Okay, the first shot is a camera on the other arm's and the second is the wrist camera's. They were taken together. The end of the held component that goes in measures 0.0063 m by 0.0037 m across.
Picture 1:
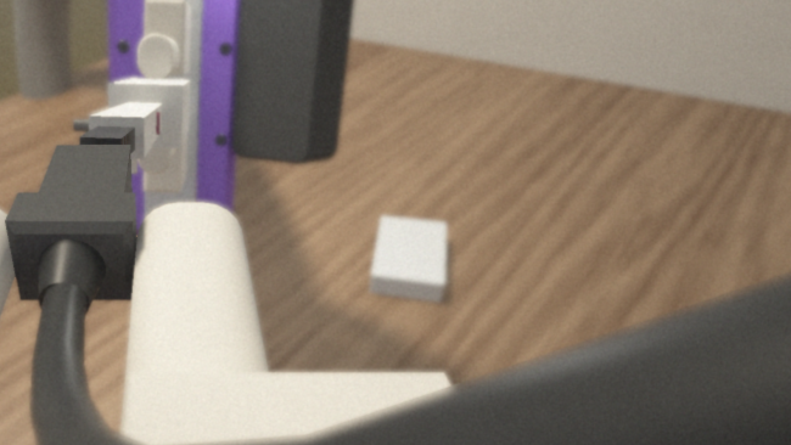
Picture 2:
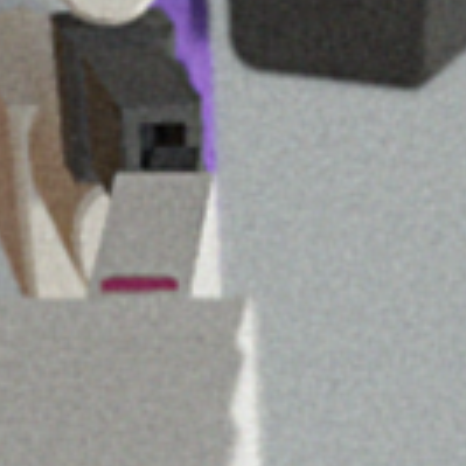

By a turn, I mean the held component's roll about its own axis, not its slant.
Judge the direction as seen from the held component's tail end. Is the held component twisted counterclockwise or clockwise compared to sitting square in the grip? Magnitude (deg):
0°
